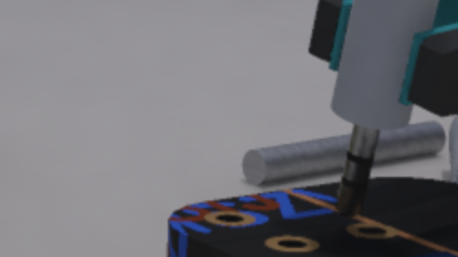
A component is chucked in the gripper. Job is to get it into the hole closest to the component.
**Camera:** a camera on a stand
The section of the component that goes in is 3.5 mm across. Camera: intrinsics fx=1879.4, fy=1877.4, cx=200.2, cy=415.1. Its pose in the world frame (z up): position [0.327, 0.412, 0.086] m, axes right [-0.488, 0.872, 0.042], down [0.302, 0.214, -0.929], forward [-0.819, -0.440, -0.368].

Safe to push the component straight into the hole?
Not yet. Tilt the component's back end 8° left and 9° away from the camera, pivoting on its bottom. Move the component 3.3 mm right. Then guide it straight in.
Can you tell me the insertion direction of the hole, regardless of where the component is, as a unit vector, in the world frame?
[0.00, 0.00, -1.00]
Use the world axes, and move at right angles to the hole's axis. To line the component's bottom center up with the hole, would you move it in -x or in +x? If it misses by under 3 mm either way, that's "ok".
ok
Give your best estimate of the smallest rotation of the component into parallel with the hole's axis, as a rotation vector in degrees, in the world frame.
[11, -5, 0]
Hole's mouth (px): (372, 230)
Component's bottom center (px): (347, 213)
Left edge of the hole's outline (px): (357, 229)
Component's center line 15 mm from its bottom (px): (371, 105)
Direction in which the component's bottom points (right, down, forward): [-0.16, 0.84, 0.52]
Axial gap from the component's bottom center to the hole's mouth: 2.1 mm
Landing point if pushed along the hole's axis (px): (346, 228)
